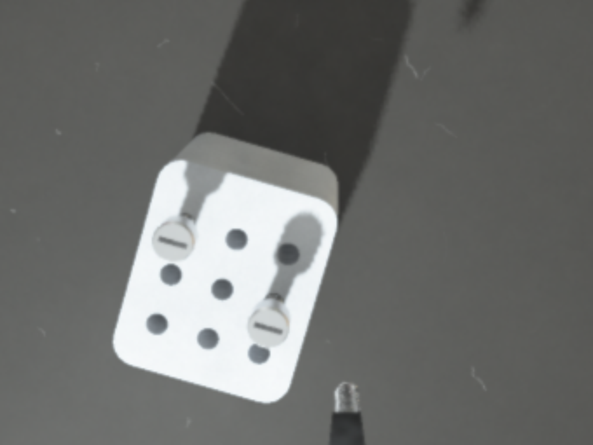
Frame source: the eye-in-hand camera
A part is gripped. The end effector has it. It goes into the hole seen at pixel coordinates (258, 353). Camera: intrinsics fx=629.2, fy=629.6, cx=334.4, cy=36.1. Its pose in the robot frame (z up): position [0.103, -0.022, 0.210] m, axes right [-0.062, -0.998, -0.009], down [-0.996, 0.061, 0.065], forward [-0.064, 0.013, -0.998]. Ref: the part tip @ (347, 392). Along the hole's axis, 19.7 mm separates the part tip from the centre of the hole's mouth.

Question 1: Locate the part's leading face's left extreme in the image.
(335, 391)

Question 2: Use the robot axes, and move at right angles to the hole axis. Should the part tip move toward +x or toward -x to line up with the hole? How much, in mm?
+x, 0.2 mm

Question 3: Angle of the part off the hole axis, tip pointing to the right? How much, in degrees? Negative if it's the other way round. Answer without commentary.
+0.5

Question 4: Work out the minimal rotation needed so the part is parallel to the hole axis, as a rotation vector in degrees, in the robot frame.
[0, -4, 0]

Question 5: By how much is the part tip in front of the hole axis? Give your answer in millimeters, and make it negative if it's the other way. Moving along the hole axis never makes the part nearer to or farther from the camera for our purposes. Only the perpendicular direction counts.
+4.0

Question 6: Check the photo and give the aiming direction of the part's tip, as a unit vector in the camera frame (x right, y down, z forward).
[0.01, 0.01, 1.00]

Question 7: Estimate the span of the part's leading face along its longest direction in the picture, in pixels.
23 px

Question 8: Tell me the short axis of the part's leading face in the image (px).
22 px

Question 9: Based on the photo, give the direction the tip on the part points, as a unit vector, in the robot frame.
[-0.08, 0.00, -1.00]

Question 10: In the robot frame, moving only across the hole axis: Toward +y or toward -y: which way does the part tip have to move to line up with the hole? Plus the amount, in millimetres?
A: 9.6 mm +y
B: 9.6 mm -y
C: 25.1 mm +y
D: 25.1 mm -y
C

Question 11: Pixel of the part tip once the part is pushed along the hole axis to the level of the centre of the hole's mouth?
(346, 349)

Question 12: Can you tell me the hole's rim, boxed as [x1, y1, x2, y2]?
[247, 342, 270, 364]
